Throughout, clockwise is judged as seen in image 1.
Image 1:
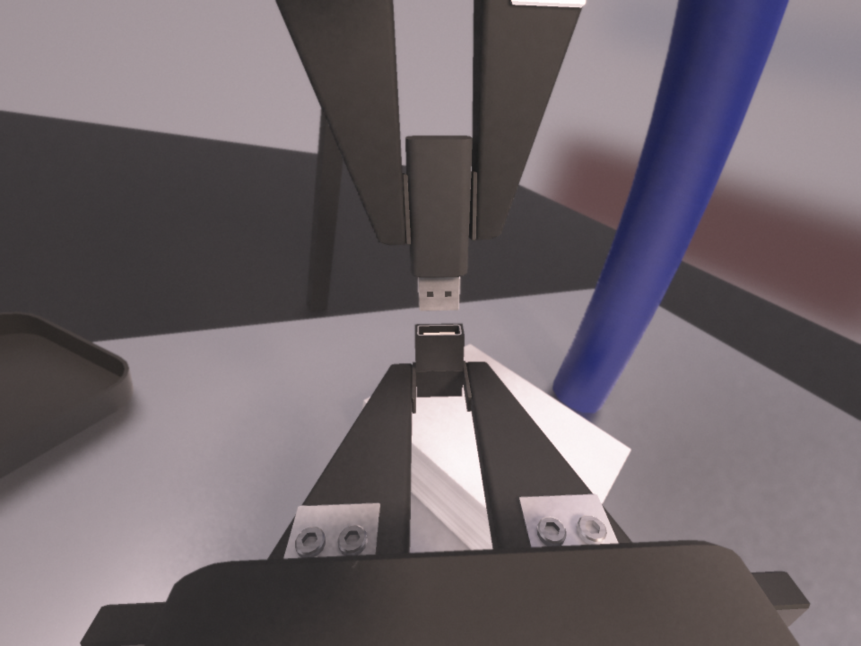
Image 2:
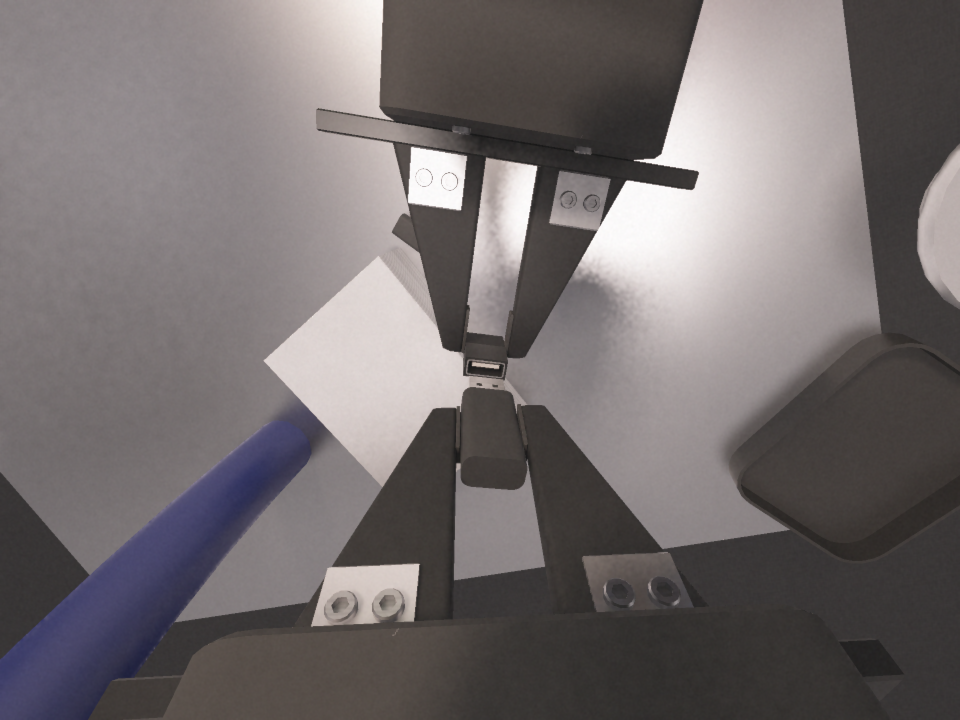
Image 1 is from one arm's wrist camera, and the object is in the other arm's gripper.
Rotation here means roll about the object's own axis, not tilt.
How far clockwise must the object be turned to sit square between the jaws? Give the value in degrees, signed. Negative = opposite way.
-9
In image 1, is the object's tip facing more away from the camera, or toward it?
Away
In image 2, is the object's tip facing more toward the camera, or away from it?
Away
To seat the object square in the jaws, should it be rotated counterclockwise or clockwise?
Counterclockwise
